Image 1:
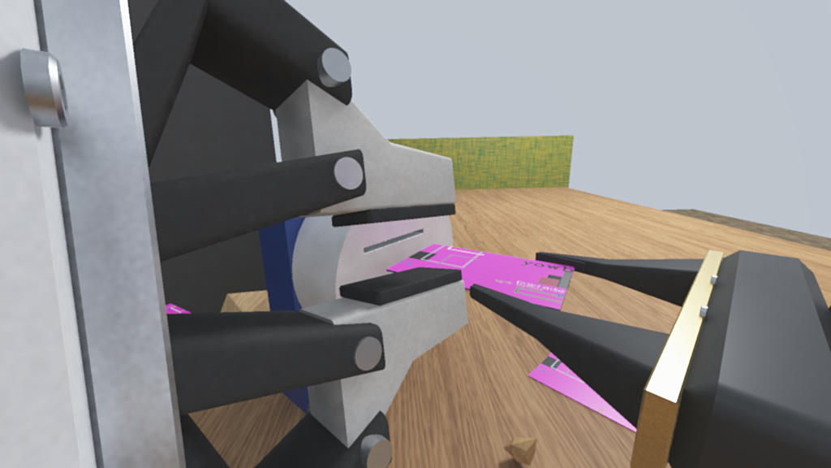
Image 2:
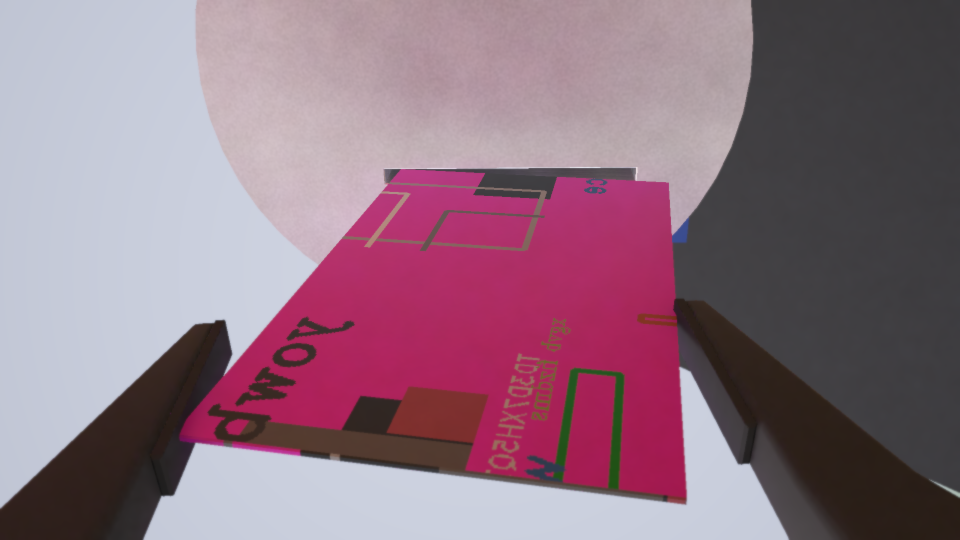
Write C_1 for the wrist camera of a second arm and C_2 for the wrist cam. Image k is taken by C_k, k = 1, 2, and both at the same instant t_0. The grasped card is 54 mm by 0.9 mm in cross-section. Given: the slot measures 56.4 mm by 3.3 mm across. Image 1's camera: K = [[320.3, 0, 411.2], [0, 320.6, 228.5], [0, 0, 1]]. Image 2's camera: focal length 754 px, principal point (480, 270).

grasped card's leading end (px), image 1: (412, 255)
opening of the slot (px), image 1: (396, 239)
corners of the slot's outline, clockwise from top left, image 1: (363, 248), (423, 228), (423, 232), (364, 253)
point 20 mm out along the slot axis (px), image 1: (421, 245)
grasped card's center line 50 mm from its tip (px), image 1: (493, 271)
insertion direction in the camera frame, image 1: [-0.77, -0.14, 0.62]
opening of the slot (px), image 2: (509, 175)
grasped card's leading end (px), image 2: (530, 177)
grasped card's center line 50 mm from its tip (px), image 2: (482, 297)
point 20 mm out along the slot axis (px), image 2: (506, 210)
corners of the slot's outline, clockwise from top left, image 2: (384, 169), (636, 167), (635, 181), (385, 183)
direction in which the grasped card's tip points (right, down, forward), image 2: [0.20, -0.45, 0.87]
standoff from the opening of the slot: 0.017 m
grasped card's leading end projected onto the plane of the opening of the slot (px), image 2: (530, 150)
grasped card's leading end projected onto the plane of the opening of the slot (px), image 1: (392, 250)
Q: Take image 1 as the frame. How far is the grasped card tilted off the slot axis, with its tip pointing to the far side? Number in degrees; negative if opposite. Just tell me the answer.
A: -8
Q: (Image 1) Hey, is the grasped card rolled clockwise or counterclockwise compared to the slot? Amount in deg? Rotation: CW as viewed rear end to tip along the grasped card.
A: 0°
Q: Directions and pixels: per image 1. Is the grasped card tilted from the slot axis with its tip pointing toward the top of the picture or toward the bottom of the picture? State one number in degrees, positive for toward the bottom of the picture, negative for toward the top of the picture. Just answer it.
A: 3
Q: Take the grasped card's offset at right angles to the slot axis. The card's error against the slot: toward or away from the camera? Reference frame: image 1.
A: Toward
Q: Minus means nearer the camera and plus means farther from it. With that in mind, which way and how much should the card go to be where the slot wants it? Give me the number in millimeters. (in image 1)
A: +2 mm
